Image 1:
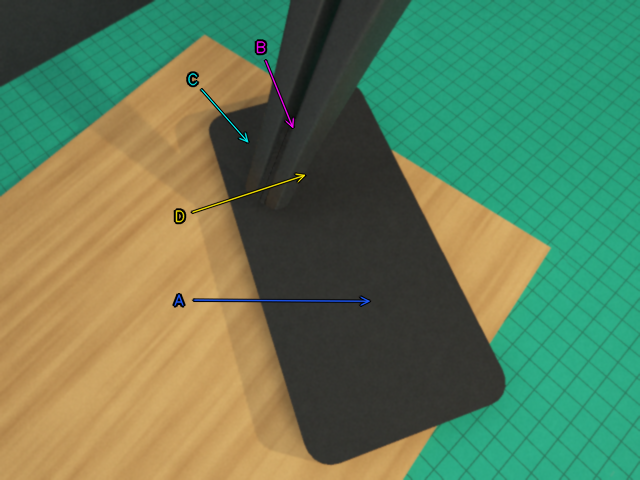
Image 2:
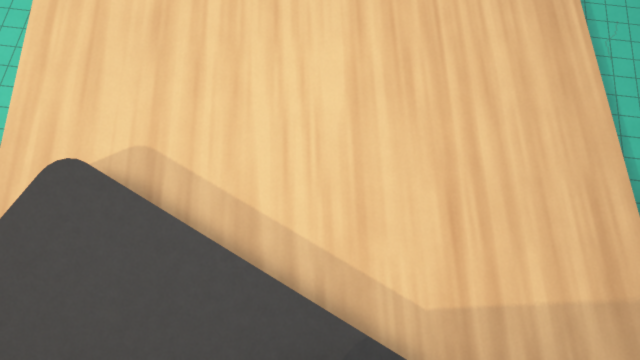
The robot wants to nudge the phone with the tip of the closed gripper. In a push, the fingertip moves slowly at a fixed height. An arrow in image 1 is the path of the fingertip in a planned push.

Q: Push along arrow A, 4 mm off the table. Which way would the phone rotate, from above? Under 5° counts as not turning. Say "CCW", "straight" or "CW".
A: CCW
